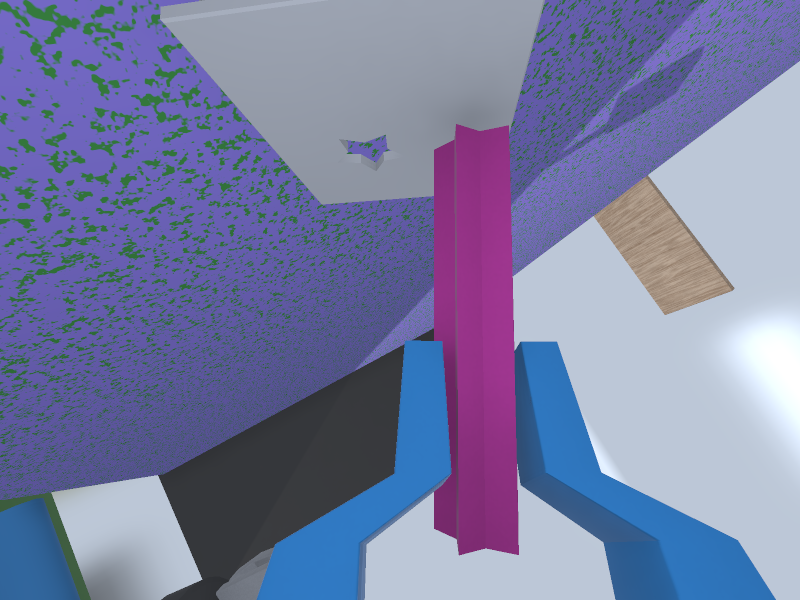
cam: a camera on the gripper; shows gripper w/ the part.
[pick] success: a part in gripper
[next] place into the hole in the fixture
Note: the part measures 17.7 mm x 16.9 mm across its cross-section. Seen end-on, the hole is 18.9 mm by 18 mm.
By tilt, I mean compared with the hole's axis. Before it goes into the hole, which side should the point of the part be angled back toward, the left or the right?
It should be angled back toward the left.

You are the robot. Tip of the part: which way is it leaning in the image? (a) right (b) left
a

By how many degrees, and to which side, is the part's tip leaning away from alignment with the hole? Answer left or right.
2 degrees, right

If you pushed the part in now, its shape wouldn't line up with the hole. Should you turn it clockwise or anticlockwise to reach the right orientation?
Turn it anticlockwise.

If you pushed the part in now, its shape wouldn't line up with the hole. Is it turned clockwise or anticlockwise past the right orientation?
It's turned clockwise past it.

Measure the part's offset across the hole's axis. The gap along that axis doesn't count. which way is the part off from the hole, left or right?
right

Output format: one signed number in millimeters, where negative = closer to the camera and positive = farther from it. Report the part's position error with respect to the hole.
-12.8

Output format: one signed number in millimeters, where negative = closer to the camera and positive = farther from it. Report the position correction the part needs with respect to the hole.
12.8
